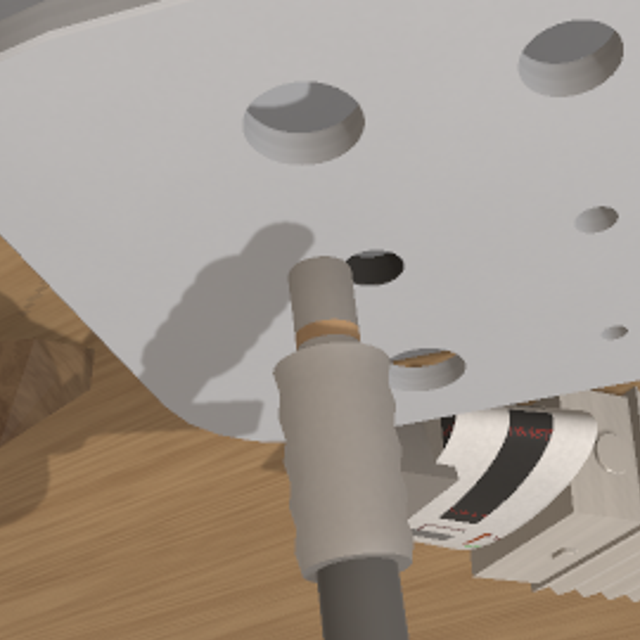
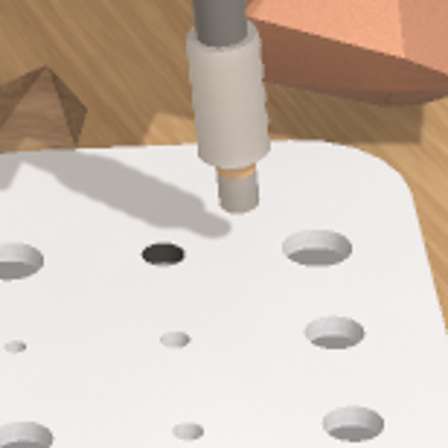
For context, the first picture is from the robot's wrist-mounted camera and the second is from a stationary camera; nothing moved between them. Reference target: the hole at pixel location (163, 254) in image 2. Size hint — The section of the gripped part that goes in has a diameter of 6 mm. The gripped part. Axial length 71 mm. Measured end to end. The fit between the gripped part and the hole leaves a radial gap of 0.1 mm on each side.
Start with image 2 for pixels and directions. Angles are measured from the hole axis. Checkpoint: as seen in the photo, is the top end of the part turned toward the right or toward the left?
left
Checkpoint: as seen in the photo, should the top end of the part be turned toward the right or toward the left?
right
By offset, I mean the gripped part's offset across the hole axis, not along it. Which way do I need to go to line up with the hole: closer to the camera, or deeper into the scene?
Closer to the camera.
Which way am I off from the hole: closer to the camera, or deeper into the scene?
Deeper into the scene.
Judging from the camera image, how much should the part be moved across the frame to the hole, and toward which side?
11.3 mm toward the left
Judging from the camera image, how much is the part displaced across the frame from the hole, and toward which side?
11.3 mm toward the right
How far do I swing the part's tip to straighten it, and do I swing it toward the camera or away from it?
2°, toward the camera
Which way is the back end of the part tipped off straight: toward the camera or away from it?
The back end is tipped toward the camera.
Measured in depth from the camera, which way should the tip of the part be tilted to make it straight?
Toward the camera
